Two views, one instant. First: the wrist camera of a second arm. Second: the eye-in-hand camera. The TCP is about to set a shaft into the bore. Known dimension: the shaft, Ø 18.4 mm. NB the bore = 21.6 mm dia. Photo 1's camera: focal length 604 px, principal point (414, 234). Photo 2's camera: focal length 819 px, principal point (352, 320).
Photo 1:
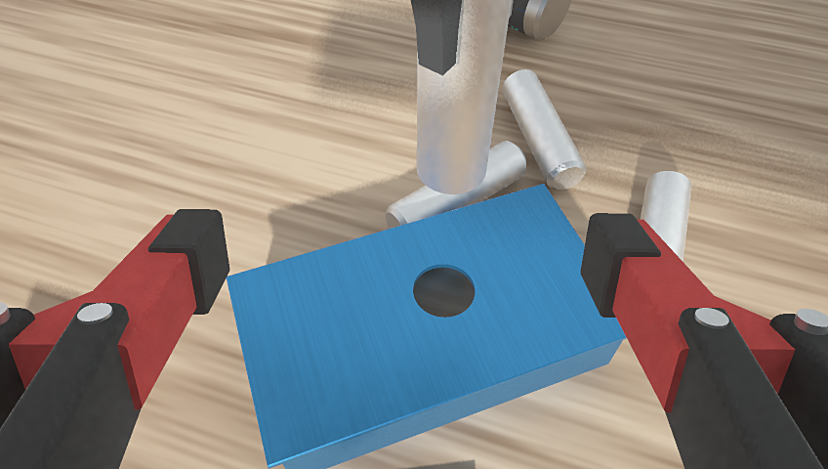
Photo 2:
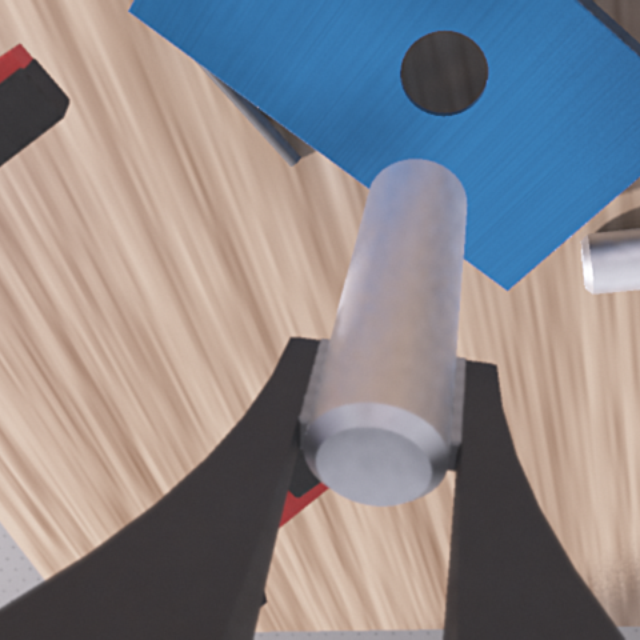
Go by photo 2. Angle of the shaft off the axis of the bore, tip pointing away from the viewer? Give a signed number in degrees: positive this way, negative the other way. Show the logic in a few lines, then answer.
If it were straight, the shaft would be seen about 30° from end-on
It's seen about 30° from end-on
Its rear end leans 30 - 30 = 0°
Answer: 0
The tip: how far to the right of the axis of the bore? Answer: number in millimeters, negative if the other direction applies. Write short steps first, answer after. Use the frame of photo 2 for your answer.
Tip at (417, 198), bore at (444, 74)
Gap along the axis ≈ 61.4 mm
Pushed straight in, it lands at (438, 74)
Its miss has a component of 5.7 px to the left
Scale that way ≈ 4.1 px/mm
Offset = 5.7 / 4.1 = 1.4 mm
Answer: -1.4
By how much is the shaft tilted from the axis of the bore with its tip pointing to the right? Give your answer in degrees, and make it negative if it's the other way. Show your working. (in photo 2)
Tip at (417, 198)
50 mm back along its center line: (388, 377)
If it were straight, that would be at (388, 377)
The difference has a component of 0.1 px to the right
At about 7.22 px/mm, that's 0.1 / 7.22 = 0.0 mm
Its rear end leans asin(0.0 / 50) = 0° that way
Answer: 0
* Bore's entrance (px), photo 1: (443, 289)
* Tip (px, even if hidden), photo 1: (451, 172)
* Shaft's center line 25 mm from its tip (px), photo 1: (456, 99)
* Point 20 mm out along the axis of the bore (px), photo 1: (446, 257)
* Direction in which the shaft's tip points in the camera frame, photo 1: [0.00, 0.60, 0.80]
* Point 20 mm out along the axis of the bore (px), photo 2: (439, 108)
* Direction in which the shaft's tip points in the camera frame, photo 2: [0.14, -0.61, 0.78]
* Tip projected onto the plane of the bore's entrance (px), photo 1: (442, 293)
